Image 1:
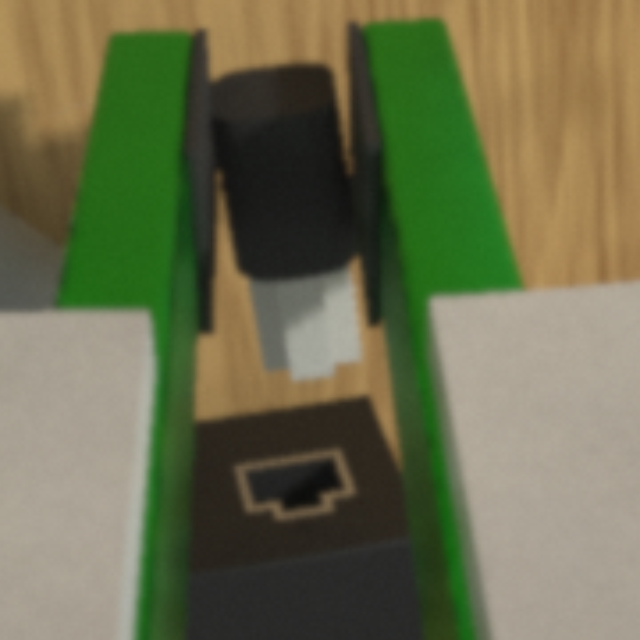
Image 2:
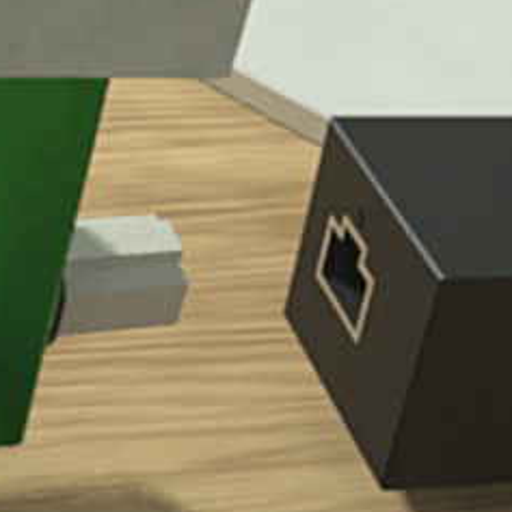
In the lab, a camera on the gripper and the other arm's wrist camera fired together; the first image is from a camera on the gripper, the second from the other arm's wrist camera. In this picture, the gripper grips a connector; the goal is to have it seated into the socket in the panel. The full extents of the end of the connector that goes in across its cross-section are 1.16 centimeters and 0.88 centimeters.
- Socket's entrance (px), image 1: (294,480)
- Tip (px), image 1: (312,350)
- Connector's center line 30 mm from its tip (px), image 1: (279,140)
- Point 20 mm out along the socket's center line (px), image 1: (289,361)
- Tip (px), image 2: (167,268)
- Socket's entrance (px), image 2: (344,278)
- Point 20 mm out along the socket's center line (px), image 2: (183,282)
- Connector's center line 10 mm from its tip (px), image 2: (85,276)
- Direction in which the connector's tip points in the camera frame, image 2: [0.92, -0.06, 0.39]
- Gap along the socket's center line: 21 mm
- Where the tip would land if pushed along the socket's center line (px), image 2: (335,264)
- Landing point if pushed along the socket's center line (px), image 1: (316,476)
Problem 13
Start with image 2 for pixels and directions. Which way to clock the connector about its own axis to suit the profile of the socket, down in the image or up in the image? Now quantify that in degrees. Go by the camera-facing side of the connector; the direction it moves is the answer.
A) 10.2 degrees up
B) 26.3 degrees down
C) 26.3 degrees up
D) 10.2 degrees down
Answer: A
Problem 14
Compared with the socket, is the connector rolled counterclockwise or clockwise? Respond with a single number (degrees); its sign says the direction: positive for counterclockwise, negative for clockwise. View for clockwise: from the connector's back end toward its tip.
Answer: -10.2
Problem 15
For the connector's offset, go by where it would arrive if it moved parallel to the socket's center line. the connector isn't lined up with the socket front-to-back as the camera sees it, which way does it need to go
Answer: forward, toward the camera
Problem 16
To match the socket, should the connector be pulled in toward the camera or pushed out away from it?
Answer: Pulled in
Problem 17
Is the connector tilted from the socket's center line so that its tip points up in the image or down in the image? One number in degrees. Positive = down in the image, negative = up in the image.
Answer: -3.2
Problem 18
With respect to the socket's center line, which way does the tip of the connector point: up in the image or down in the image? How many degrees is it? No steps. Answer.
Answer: Up, 3.2 degrees
